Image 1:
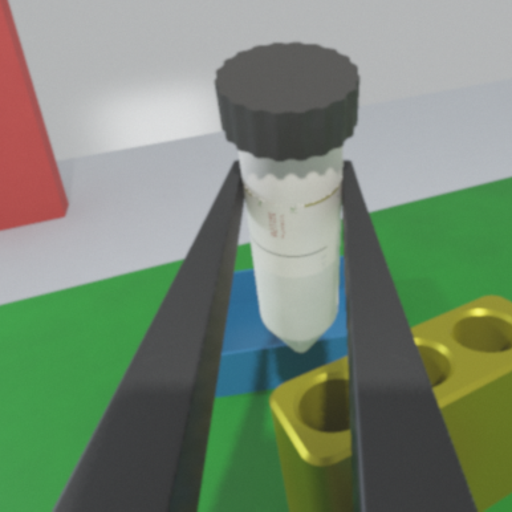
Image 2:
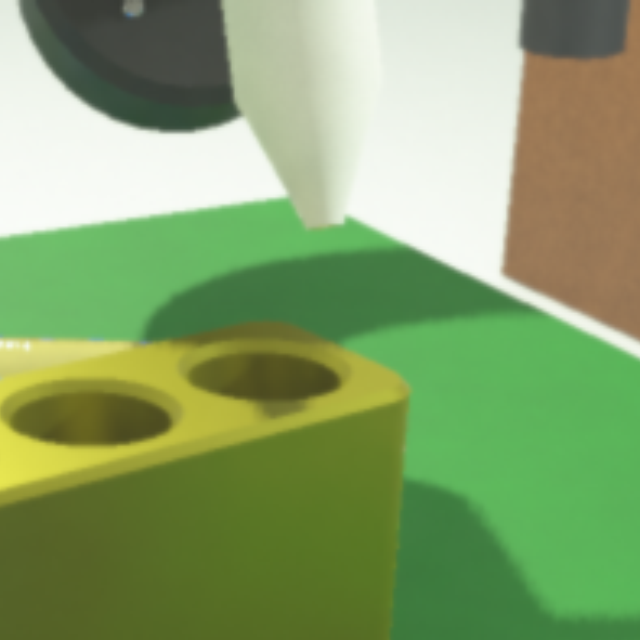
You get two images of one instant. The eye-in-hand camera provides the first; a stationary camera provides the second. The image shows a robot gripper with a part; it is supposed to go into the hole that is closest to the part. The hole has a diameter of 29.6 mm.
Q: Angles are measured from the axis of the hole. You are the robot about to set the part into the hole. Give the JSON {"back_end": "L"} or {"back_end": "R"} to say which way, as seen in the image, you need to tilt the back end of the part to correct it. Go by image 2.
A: {"back_end": "R"}
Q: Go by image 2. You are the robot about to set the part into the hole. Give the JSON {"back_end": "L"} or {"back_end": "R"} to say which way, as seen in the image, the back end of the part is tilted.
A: {"back_end": "L"}
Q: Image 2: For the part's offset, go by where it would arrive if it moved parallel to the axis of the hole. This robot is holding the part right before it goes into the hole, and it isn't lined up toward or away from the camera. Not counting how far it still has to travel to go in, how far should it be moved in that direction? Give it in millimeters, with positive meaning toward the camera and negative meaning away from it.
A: +1.7 mm
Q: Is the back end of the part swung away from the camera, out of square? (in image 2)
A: Yes
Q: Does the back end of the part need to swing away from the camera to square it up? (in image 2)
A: No
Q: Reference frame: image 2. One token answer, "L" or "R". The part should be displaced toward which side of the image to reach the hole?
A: L
